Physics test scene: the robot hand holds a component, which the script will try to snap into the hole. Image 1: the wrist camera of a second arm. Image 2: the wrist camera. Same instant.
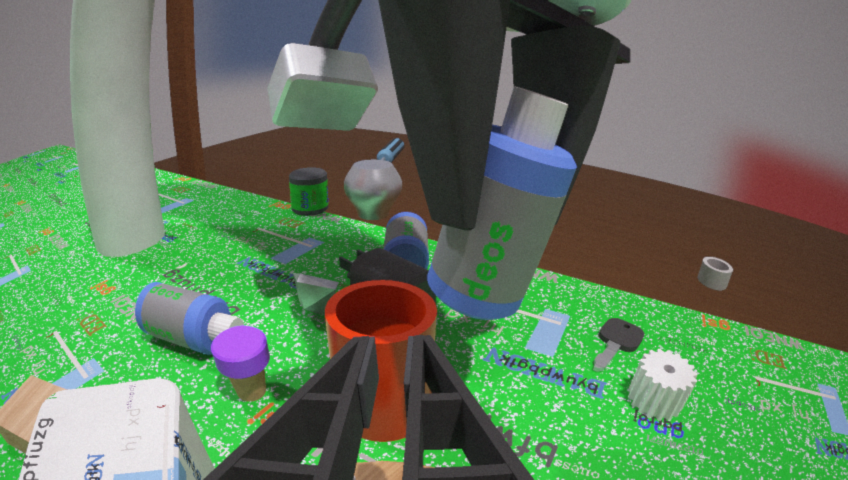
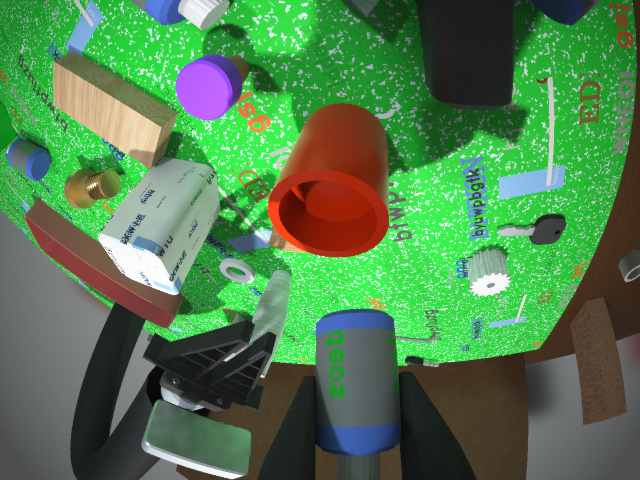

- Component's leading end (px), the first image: (472, 294)
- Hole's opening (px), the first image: (380, 308)
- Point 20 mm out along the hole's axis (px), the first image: (380, 257)
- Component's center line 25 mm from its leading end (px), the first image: (500, 217)
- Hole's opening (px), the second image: (326, 220)
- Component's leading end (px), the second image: (354, 318)
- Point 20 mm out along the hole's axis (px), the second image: (315, 272)
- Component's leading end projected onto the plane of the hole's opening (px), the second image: (359, 277)
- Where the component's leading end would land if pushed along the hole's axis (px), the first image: (467, 342)
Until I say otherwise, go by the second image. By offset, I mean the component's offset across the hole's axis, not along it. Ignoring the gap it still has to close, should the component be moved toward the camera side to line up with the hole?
Yes
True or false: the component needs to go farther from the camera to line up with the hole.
False
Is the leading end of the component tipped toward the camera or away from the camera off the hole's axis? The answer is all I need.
Toward
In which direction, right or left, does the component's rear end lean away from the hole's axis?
Right
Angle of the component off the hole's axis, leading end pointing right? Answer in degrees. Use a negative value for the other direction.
-10.0
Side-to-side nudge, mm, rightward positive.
-14 mm
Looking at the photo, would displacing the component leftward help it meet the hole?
Yes
